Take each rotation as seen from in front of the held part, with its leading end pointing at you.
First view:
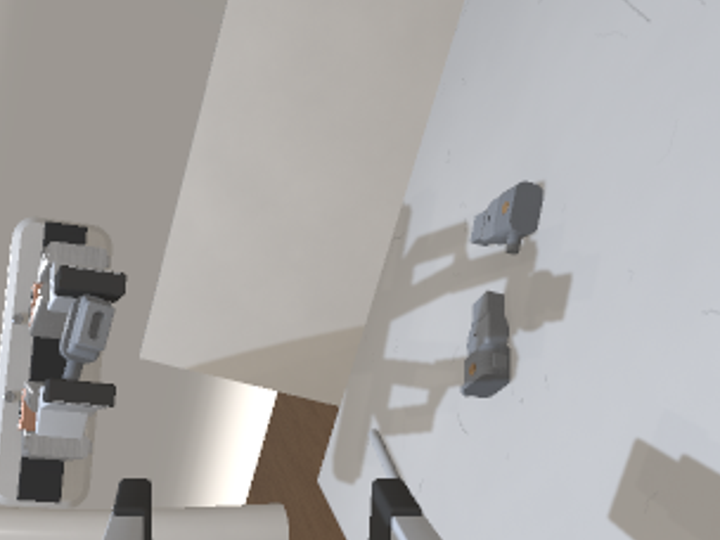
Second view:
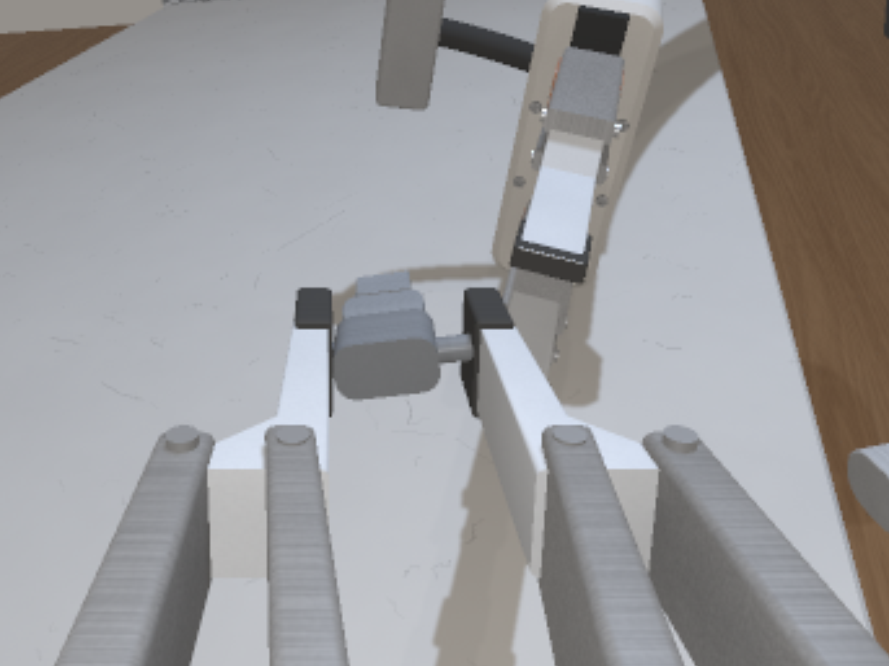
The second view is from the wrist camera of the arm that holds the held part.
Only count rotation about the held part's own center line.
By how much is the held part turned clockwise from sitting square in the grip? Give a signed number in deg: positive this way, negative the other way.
+9

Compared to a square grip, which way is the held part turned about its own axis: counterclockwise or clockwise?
Clockwise
